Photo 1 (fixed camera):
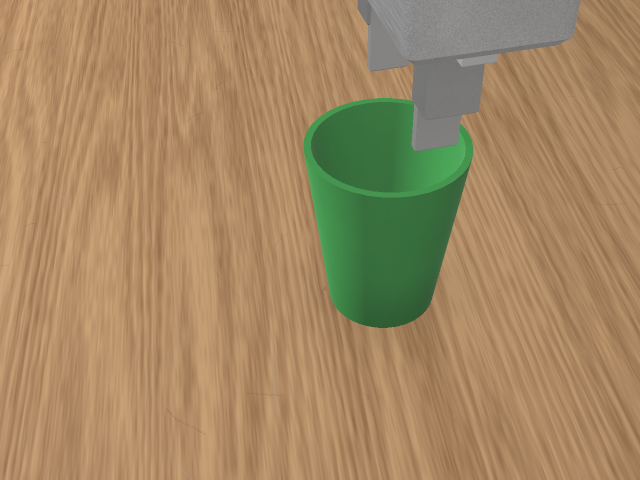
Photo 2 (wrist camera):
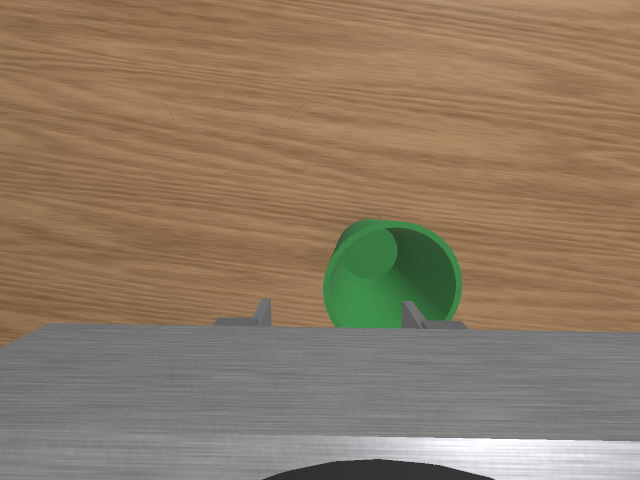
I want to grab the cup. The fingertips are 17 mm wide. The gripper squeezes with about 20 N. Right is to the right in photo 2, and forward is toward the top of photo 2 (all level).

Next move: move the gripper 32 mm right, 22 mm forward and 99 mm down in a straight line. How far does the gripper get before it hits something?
About 69 mm
